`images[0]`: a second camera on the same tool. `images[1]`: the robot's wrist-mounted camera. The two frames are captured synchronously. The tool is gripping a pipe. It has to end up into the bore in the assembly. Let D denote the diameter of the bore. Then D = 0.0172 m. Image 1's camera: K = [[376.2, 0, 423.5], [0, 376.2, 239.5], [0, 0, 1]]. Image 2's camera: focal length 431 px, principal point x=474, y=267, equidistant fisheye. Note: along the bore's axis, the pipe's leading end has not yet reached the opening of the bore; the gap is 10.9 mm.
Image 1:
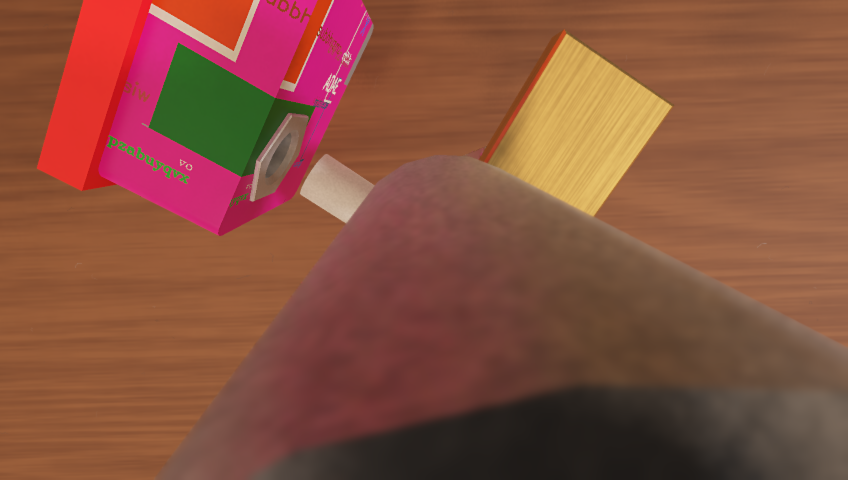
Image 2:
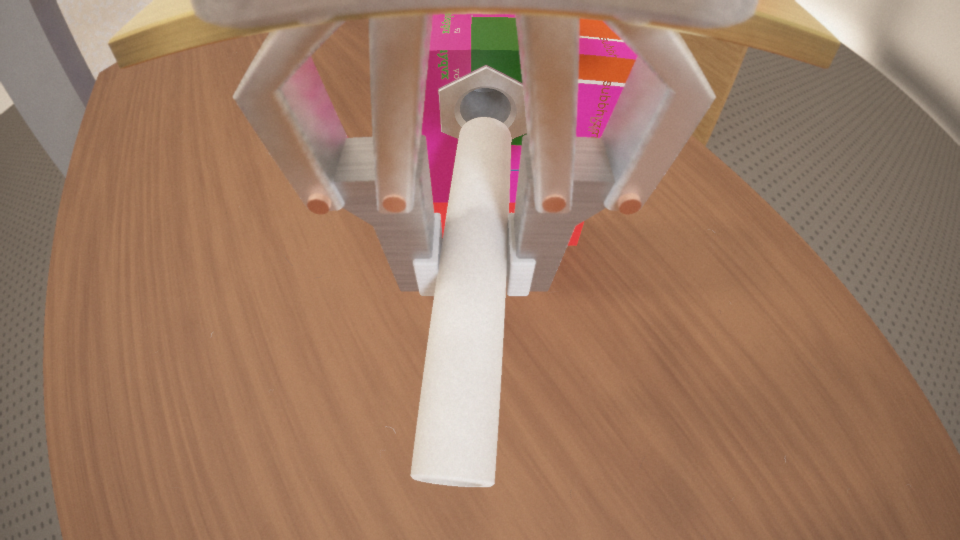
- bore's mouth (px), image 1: x=282, y=158
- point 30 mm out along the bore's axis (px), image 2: x=487, y=173
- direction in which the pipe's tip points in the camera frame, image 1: [-0.83, -0.54, -0.16]

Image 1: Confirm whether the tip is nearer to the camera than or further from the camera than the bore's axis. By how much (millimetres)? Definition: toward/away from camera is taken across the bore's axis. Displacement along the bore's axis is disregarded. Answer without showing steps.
2.3 mm further

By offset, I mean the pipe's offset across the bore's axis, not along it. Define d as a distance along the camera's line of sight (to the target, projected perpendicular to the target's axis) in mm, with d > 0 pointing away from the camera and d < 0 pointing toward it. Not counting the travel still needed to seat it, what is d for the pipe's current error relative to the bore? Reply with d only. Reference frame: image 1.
2.3
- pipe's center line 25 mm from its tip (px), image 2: x=479, y=194
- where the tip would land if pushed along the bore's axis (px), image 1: x=284, y=158

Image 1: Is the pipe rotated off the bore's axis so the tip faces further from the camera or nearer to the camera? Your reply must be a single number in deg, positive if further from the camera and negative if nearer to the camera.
-1
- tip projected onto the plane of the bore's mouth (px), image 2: x=484, y=117
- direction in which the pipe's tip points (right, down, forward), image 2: [0.08, -0.83, 0.55]
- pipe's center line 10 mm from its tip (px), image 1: x=339, y=190
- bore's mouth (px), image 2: x=485, y=112
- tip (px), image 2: x=485, y=137

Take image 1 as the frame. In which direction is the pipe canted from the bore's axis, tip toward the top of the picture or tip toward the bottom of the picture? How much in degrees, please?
4° up

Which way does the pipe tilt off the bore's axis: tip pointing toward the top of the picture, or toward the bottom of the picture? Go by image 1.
up
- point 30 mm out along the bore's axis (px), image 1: x=363, y=202
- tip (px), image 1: x=314, y=174

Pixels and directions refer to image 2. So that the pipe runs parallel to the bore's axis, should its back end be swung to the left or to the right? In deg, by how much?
4° right

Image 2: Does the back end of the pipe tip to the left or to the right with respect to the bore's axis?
left
